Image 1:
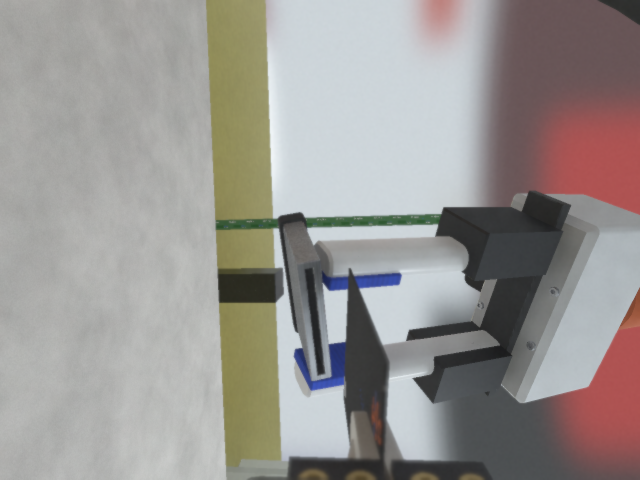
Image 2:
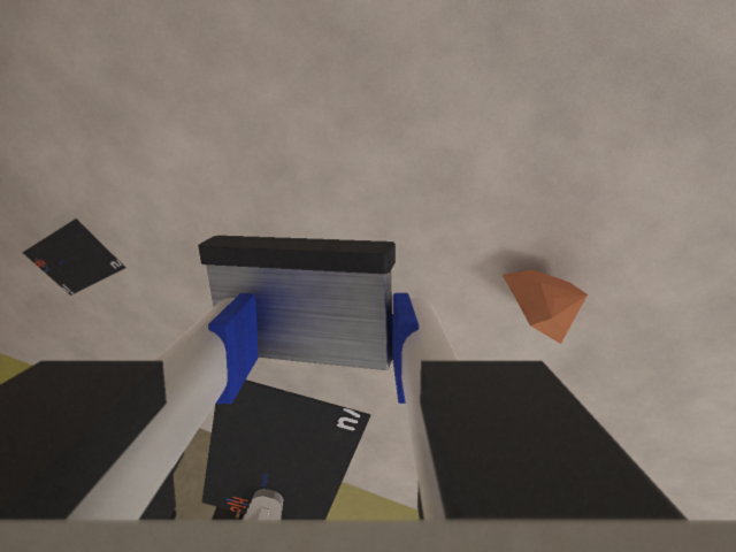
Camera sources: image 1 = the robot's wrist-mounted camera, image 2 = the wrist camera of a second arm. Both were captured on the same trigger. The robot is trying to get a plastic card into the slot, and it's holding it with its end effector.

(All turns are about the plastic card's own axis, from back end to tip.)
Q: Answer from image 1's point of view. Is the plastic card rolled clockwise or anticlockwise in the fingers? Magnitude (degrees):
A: 0°
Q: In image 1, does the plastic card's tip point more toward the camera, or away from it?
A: Away
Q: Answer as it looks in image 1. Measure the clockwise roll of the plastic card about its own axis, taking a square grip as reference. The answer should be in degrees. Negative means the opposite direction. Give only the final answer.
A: 0
